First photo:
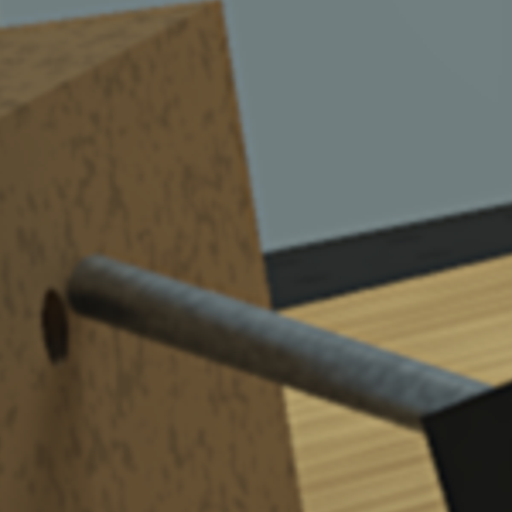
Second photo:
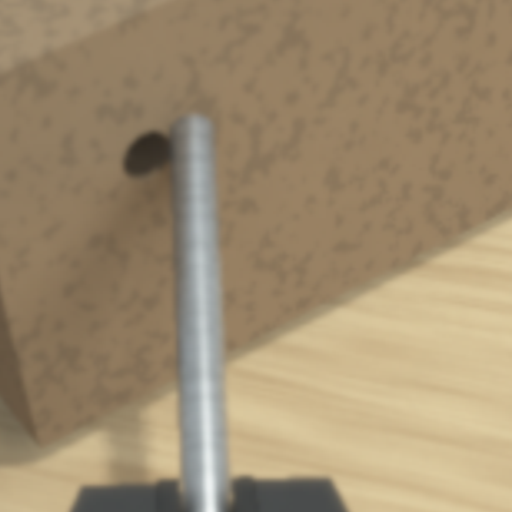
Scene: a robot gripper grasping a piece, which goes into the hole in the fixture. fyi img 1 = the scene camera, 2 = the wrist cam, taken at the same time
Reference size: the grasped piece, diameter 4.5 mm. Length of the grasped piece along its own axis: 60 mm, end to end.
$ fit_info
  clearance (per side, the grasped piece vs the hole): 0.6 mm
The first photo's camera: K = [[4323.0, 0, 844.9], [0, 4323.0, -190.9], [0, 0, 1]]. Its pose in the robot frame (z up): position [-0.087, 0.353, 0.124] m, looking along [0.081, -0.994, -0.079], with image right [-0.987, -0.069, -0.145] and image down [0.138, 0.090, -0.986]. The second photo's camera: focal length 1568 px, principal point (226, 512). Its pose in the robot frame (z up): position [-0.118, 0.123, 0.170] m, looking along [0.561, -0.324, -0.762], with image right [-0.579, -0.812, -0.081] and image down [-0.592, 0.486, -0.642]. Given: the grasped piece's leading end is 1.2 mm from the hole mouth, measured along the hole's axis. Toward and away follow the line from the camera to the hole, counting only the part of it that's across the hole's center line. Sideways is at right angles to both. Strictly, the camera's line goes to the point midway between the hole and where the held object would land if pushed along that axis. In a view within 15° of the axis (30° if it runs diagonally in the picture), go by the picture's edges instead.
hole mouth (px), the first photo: (55, 328)
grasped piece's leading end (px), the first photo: (87, 284)
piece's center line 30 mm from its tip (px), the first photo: (397, 389)
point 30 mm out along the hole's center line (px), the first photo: (473, 277)
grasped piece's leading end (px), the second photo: (191, 127)
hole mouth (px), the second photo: (147, 156)
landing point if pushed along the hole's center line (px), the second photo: (185, 122)
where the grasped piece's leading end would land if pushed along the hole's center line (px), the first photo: (71, 287)
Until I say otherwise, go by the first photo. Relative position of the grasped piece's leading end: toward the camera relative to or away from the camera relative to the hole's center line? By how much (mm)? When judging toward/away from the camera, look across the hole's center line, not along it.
away, 4 mm
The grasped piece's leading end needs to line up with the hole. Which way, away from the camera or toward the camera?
toward
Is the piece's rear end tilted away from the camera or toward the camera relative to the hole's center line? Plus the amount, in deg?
toward, 29 degrees
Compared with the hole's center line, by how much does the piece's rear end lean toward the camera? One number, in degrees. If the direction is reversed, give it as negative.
29
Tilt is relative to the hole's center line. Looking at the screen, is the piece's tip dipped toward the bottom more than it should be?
No
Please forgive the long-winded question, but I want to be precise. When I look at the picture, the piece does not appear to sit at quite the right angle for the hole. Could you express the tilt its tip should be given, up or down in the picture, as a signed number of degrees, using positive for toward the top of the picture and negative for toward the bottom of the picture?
-18°
